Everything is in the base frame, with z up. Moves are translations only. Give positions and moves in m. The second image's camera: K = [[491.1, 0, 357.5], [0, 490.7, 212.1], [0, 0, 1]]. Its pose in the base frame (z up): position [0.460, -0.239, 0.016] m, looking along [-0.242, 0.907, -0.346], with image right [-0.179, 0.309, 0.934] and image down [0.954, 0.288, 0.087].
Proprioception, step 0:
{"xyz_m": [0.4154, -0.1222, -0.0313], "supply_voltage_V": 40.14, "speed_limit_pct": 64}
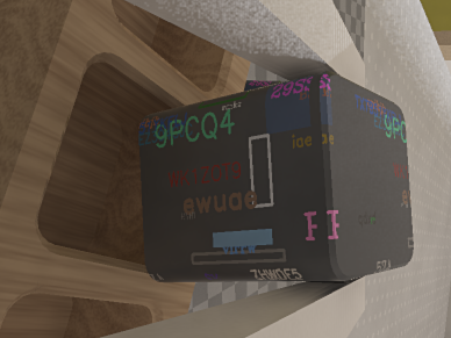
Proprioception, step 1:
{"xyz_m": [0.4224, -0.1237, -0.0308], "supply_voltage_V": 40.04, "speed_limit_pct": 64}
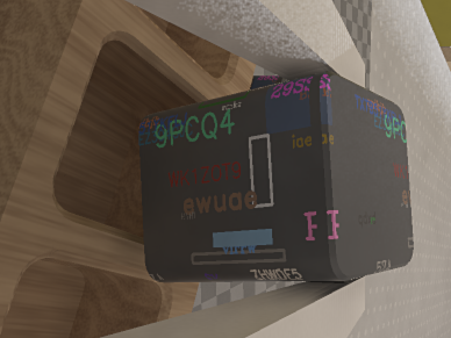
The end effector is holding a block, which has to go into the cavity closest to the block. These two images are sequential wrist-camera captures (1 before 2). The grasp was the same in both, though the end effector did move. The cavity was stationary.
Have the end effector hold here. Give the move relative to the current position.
[0.0000, 0.0000, 0.0000]

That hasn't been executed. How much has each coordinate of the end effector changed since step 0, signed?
[0.0070, -0.0015, 0.0005]

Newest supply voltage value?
40.04 V
